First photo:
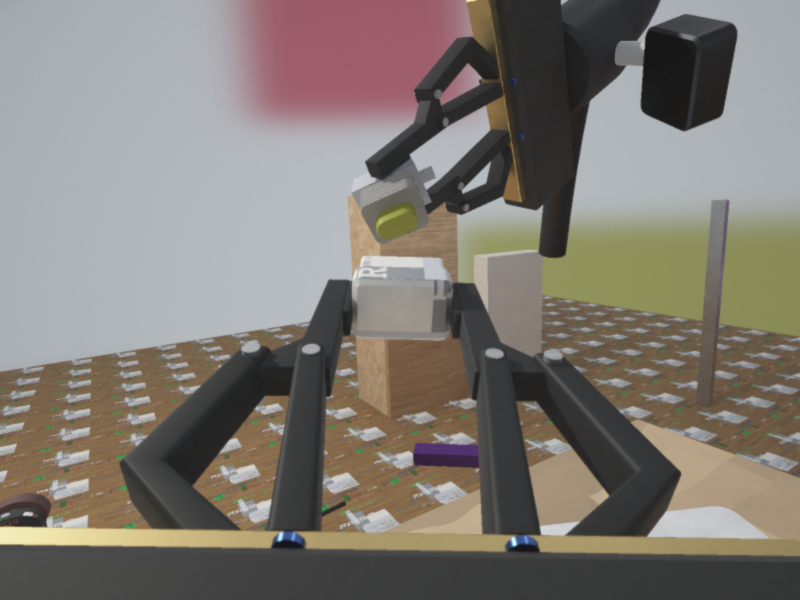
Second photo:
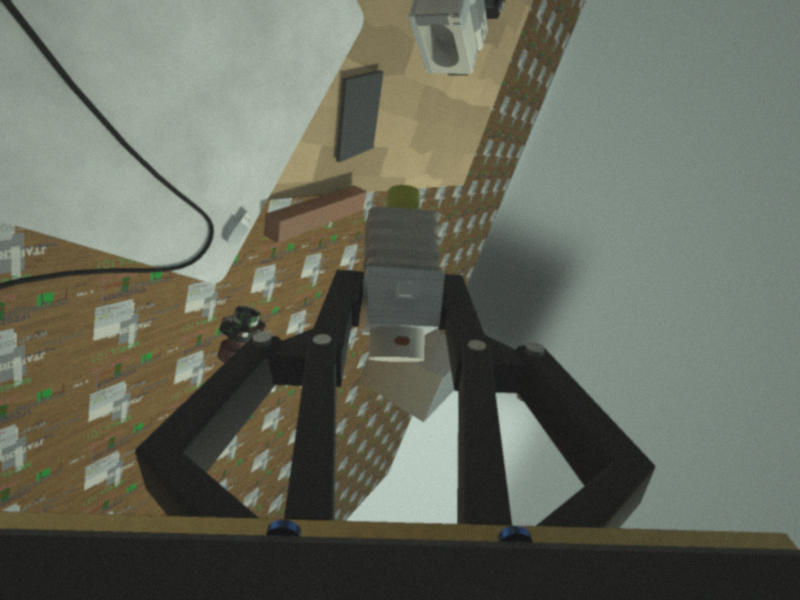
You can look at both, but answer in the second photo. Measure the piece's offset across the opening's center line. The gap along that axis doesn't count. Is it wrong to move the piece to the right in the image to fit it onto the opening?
Yes
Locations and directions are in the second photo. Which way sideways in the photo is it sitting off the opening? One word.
right
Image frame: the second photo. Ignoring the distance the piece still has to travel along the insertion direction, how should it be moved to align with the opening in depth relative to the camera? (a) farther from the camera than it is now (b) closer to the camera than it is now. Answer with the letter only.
b
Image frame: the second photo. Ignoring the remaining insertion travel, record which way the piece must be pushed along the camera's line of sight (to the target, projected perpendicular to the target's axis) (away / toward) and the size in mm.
Toward, 2 mm
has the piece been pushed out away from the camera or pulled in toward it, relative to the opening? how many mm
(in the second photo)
pushed out away from the camera, 2 mm
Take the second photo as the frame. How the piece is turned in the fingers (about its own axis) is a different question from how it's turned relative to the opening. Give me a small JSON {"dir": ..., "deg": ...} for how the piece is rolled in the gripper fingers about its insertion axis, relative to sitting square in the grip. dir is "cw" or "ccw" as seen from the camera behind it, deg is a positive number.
{"dir": "cw", "deg": 6}
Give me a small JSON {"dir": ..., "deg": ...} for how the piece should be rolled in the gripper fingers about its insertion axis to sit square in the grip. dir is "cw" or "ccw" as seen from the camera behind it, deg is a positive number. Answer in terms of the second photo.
{"dir": "ccw", "deg": 6}
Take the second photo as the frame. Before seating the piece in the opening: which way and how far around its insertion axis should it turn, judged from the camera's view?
counterclockwise 26°
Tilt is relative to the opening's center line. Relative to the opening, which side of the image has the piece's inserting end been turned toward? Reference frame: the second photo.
Left
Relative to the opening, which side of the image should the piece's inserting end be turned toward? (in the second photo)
Right
